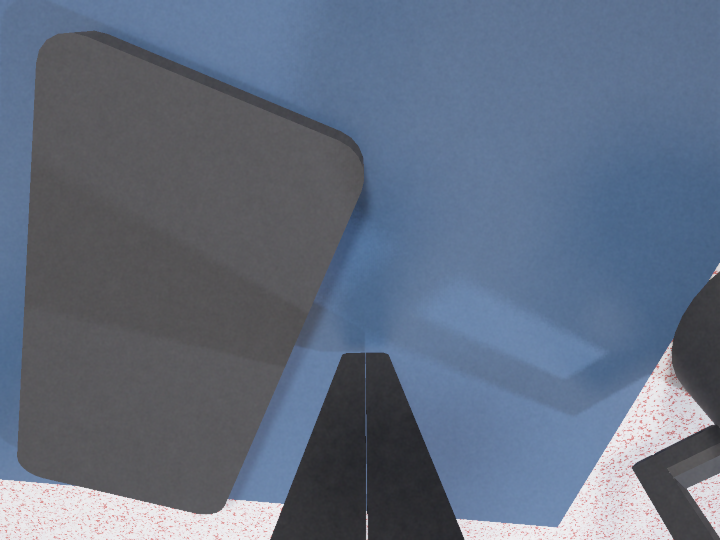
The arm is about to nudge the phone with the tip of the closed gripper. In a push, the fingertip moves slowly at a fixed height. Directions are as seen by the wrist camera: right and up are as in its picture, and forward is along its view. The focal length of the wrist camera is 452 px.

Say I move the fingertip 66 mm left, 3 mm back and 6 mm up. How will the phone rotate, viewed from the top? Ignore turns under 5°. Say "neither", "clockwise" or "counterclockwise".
neither

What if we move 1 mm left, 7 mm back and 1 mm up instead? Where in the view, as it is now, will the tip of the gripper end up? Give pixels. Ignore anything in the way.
(362, 362)
